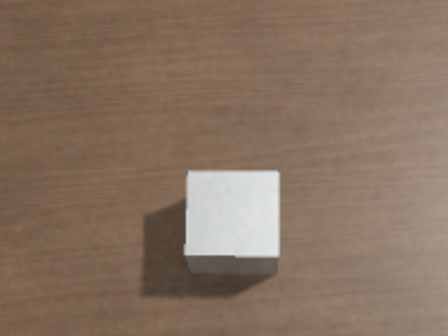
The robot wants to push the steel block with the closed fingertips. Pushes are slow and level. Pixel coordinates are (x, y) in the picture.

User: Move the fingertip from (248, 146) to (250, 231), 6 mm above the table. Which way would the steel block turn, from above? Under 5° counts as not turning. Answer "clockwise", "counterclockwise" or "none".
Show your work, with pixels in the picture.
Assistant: In the picture, it goes mostly down.
The center of mass is at (233, 224). Projected to the push's height, it's at (234, 230).
The push's line passes right of the center of mass.
Pushing down, right of the center of mass, turns it clockwise.
Answer: clockwise
